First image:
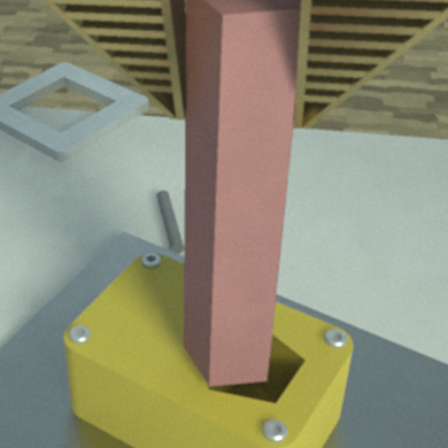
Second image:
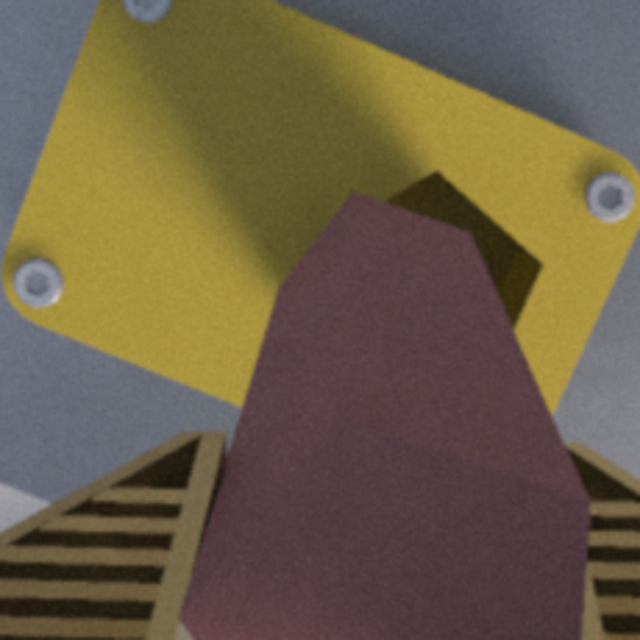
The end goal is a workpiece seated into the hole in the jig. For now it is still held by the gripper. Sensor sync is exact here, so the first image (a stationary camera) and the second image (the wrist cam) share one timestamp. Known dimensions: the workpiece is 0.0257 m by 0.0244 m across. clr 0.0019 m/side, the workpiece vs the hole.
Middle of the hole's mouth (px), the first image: (249, 362)
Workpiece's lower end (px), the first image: (230, 353)
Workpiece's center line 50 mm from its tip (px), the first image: (238, 217)
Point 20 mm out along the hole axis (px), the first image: (254, 311)
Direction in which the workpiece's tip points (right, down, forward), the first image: [0.05, 0.78, 0.62]
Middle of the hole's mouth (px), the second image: (425, 291)
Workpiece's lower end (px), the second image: (382, 291)
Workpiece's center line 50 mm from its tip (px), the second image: (388, 383)
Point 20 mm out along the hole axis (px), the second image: (432, 319)
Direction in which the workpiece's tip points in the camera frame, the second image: [-0.02, -0.25, 0.97]
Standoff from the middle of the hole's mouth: 2.1 mm
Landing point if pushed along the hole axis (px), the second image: (382, 288)
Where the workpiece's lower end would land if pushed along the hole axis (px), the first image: (230, 358)
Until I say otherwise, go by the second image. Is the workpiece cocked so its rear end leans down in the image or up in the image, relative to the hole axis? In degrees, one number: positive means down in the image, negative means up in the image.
1
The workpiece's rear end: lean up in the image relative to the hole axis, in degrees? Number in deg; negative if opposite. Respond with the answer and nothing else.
-1
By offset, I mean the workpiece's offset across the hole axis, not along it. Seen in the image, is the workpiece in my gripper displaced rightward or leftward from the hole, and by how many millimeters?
Leftward, 5.6 mm
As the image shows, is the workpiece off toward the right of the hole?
No
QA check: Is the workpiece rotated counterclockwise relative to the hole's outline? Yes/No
Yes
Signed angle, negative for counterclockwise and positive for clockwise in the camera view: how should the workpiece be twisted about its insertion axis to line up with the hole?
21°
